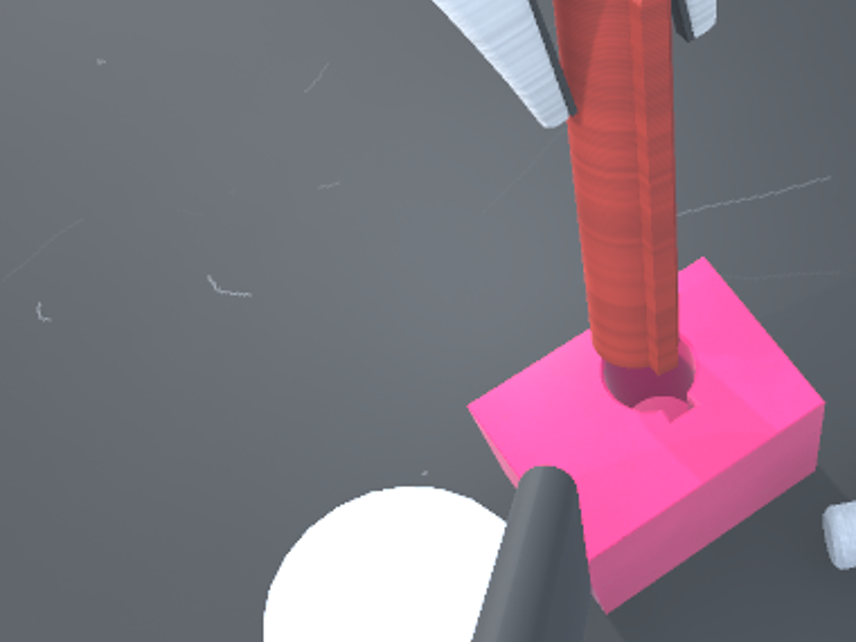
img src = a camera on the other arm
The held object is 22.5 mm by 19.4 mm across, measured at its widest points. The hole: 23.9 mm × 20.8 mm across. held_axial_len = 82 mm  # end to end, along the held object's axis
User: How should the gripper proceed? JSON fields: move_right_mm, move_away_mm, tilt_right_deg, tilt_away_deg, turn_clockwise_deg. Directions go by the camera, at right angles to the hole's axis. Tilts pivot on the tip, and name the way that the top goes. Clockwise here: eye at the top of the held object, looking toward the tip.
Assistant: {"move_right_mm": 1.8, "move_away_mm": -3.8, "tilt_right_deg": -6, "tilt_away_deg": -17, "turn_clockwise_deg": 0}
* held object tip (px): (636, 340)
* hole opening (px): (649, 367)
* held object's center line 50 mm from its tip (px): (622, 139)
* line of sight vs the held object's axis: 47°
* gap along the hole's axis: 6.4 mm
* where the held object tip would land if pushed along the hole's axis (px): (638, 354)
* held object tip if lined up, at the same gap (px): (647, 354)
